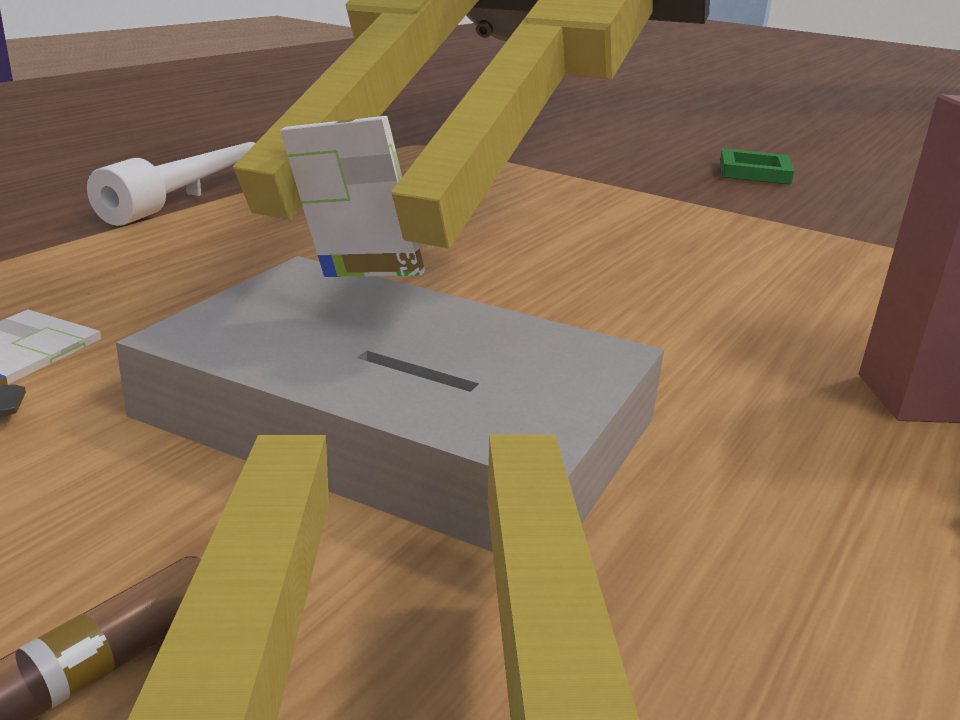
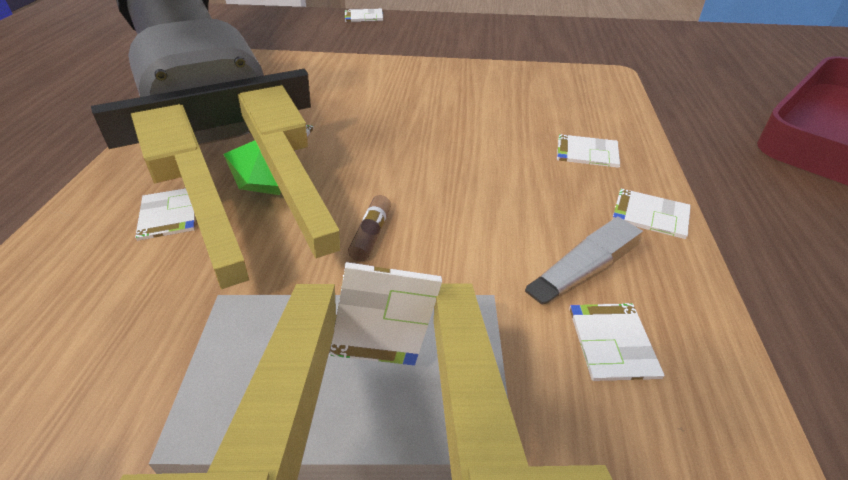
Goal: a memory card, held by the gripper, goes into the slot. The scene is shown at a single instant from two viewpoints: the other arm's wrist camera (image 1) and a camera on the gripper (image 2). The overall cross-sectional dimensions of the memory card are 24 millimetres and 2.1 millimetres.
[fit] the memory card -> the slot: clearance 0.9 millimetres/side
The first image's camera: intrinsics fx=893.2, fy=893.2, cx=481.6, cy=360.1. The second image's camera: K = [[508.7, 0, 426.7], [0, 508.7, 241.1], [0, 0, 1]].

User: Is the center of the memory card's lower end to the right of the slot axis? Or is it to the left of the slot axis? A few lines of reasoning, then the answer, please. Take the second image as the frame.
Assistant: Bottom at (372, 358), slot at (321, 348)
Gap along the axis ≈ 12.0 mm
Pushed straight in, it lands at (375, 382)
Its miss has a component of 47.4 px right
Scale that way ≈ 3.34 px/mm
Offset = 47.4 / 3.34 = 14.2 mm
Final answer: right
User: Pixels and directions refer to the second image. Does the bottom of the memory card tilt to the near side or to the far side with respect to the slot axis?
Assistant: near side
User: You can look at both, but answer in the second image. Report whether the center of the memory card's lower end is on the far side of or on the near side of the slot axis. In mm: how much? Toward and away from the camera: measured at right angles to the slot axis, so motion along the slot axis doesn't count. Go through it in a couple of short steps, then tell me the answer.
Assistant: The second image: bottom at (372, 358), slot at (321, 348)
The first image: bottom at (373, 274), slot at (416, 370)
Let g be the gap along the axis, d the offset away from the second image's camera, and s the offset to the right in the second image
s ≈ 14.2 mm
In the second image it looks -6.5 mm out along the axis: 0.61 g + 0.79 d - 0.06 s = -6.5
In the first image it looks 19.8 mm out along the axis: 0.88 g - 0.45 d + 0.12 s = 19.8
Solving: g = 12.1 mm, d = -16.5 mm
Final answer: near side, 16.5 mm
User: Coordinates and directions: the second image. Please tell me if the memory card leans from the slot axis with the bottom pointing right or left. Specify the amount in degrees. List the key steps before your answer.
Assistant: Bottom at (372, 358)
30 mm back along its center line: (393, 277)
If it were straight, that would be at (364, 285)
The difference has a component of 30.4 px right
At about 4.1 px/mm, that's 30.4 / 4.1 = 7.4 mm
Its top leans asin(7.4 / 30) = 14° that way, so its bottom points left
Final answer: left, 14°
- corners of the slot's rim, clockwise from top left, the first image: (355, 357), (366, 350), (479, 383), (470, 392)
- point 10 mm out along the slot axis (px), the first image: (417, 324)
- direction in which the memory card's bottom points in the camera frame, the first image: [0.20, 0.87, 0.45]
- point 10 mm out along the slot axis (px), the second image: (316, 328)
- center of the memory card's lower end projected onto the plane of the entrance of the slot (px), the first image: (373, 326)
